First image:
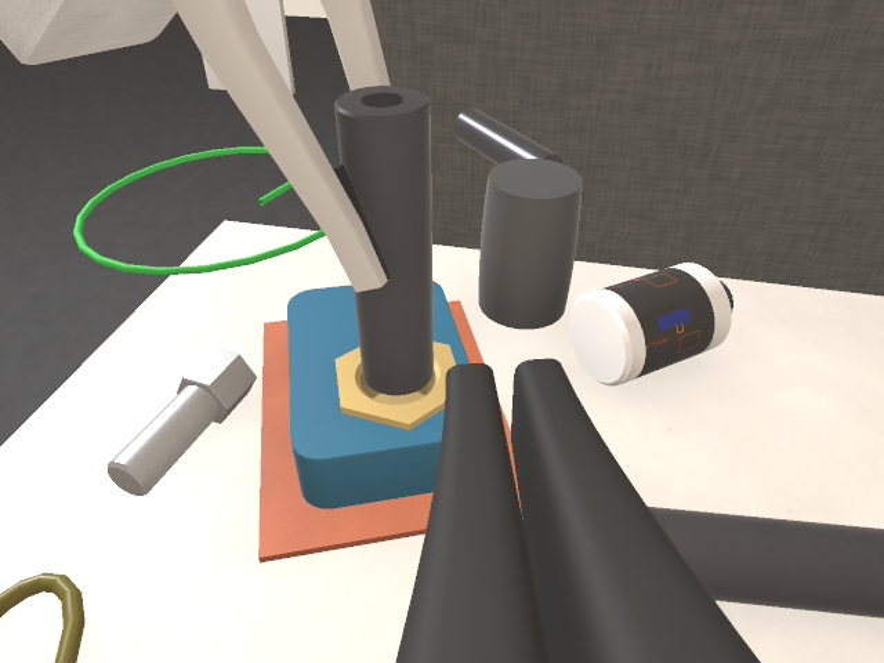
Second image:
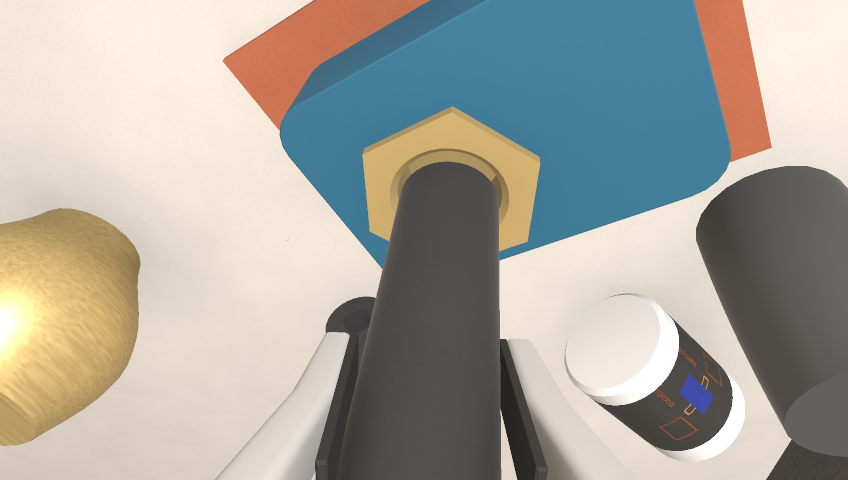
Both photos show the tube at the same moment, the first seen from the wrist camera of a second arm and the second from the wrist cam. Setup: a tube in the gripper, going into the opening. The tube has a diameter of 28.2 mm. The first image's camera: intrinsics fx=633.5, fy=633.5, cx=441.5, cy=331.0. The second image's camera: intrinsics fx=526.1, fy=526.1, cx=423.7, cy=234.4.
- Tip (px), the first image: (398, 370)
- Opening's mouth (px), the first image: (398, 374)
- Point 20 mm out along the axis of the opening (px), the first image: (396, 335)
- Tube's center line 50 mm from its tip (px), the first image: (392, 264)
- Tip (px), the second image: (448, 203)
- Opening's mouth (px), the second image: (448, 200)
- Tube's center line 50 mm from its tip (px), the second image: (433, 344)
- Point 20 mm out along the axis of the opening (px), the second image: (443, 246)
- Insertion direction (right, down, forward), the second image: [0.10, -0.65, 0.75]
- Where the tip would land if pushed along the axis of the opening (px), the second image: (449, 200)
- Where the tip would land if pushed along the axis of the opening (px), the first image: (398, 373)

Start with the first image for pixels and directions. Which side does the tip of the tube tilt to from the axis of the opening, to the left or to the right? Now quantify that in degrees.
0 degrees

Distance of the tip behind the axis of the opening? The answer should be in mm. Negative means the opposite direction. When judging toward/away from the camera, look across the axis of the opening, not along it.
0.1

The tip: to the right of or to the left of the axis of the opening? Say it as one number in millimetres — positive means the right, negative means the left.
0.1
